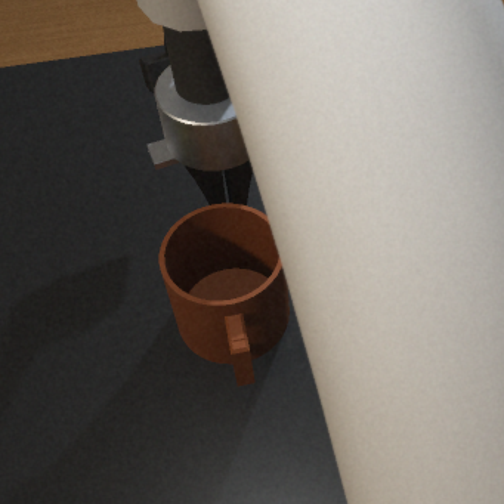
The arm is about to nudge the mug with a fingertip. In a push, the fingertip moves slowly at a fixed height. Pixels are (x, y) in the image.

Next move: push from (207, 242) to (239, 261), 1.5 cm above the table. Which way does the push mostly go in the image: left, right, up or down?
right

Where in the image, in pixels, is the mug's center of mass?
(230, 296)

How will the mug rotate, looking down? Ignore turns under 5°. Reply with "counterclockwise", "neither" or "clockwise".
clockwise
